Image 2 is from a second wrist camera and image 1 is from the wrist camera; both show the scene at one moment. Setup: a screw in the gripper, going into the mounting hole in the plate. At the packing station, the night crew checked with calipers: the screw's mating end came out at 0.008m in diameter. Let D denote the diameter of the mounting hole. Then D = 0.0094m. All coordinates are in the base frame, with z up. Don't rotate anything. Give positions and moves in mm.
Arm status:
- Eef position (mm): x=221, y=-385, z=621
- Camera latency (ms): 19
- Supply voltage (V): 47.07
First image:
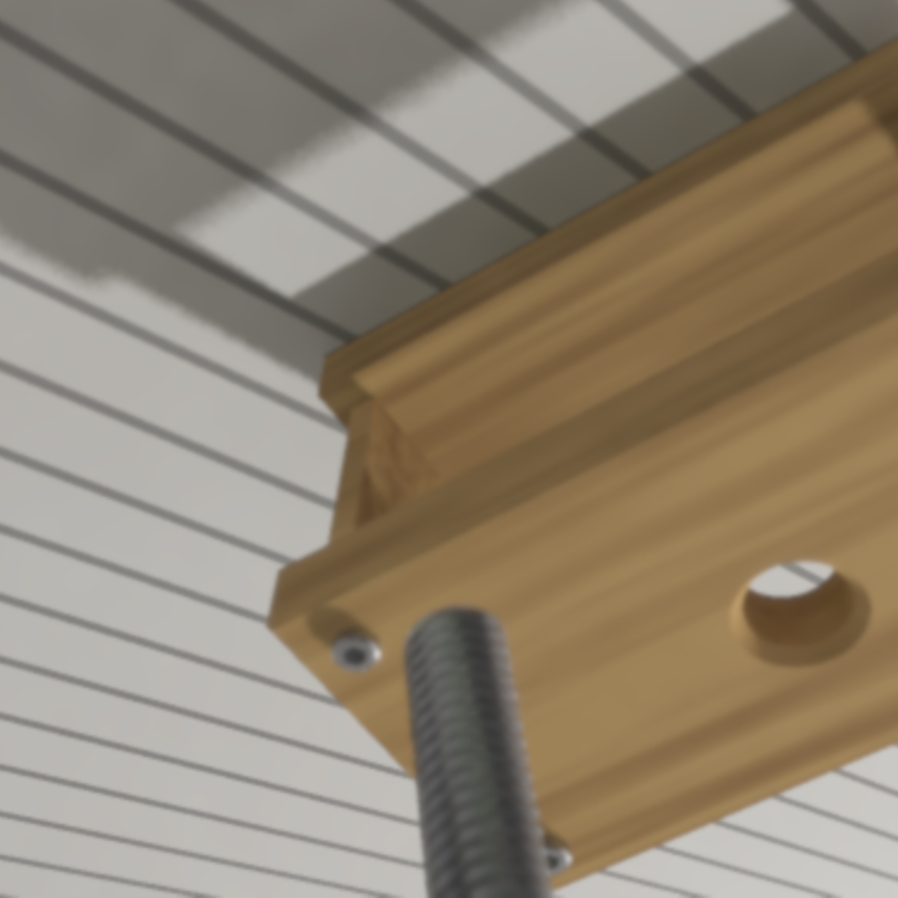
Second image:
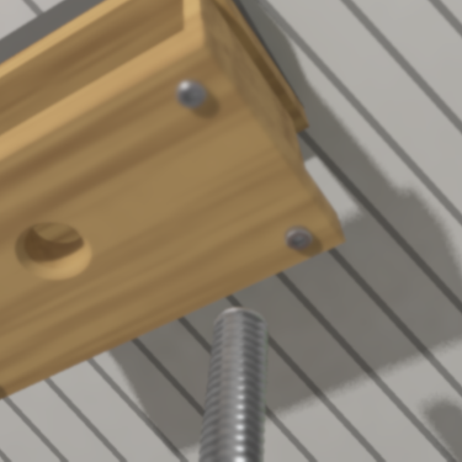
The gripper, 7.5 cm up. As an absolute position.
x=221, y=-385, z=696
